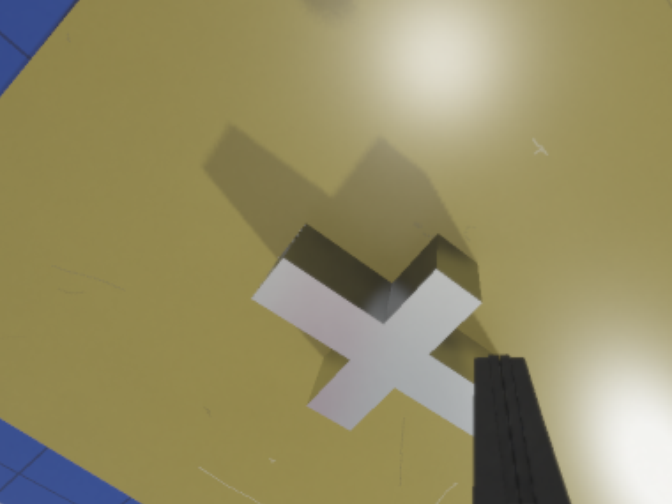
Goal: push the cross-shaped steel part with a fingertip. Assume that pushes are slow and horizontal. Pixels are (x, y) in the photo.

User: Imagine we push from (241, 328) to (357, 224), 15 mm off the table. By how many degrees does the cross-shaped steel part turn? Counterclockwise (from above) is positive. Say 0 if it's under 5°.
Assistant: -44
